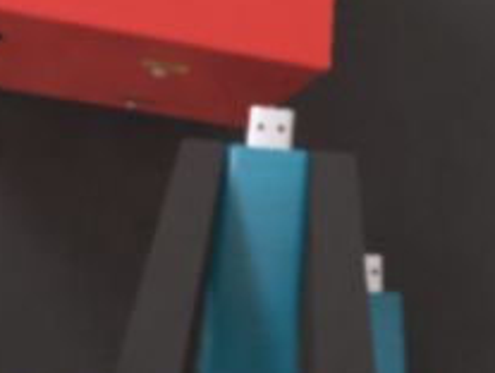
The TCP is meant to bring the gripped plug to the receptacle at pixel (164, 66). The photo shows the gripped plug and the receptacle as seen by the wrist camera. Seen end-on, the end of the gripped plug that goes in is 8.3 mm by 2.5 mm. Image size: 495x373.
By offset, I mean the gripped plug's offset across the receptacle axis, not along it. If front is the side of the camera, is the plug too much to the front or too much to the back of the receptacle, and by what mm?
Too much to the front, 3.7 mm.
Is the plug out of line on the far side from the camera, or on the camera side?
On the camera side, 3.7 mm.
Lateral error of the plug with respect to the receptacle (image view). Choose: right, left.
Right
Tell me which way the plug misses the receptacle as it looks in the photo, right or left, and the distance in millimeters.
Right, 20.9 millimeters
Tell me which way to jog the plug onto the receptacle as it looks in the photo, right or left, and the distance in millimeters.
Left, 20.9 millimeters
